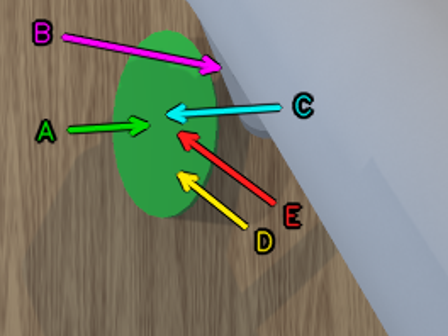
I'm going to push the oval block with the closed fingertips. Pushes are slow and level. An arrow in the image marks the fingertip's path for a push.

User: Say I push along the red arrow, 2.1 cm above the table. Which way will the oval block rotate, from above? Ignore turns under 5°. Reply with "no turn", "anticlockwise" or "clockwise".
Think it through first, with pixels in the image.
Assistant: The push goes from (273, 202) to (181, 134).
In the image, it goes mostly left.
The center of mass is at (167, 124).
The push's line passes through the center of mass.
Pushing left, through the center of mass, slides it with almost no turn.
Answer: no turn
